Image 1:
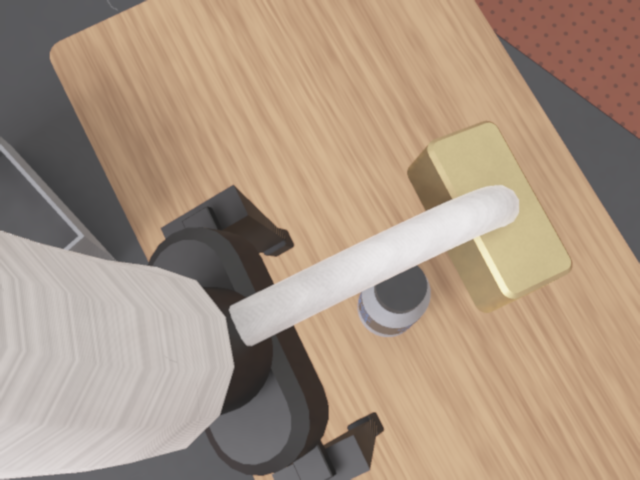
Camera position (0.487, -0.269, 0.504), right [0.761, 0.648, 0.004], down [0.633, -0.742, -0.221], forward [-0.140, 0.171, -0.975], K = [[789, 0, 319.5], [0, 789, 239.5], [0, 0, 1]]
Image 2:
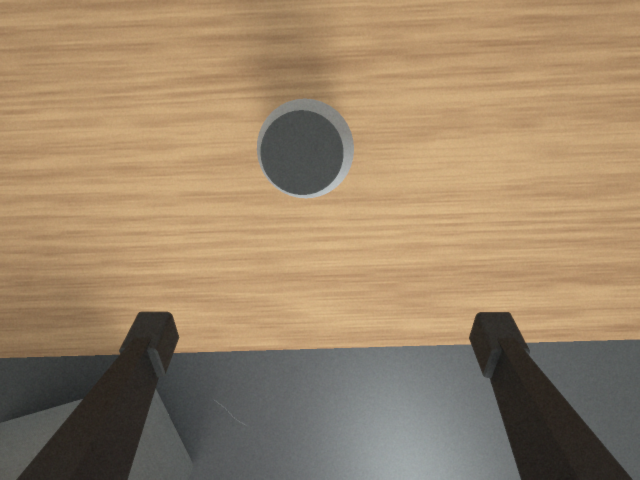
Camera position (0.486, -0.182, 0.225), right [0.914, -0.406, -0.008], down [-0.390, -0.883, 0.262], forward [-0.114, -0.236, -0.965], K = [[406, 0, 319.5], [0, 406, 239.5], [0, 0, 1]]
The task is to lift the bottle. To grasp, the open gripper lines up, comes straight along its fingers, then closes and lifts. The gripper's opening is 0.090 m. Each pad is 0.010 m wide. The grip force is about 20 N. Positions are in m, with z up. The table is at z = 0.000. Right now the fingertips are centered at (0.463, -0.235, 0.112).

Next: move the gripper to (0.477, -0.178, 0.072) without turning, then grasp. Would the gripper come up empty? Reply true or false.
false
